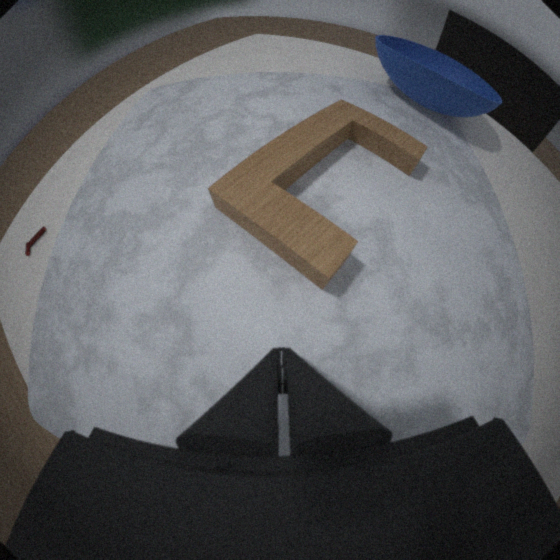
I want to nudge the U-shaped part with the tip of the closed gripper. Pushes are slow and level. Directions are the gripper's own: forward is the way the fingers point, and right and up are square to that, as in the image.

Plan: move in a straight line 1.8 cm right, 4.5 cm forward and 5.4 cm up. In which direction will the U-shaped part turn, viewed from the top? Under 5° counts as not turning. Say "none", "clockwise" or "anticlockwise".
none
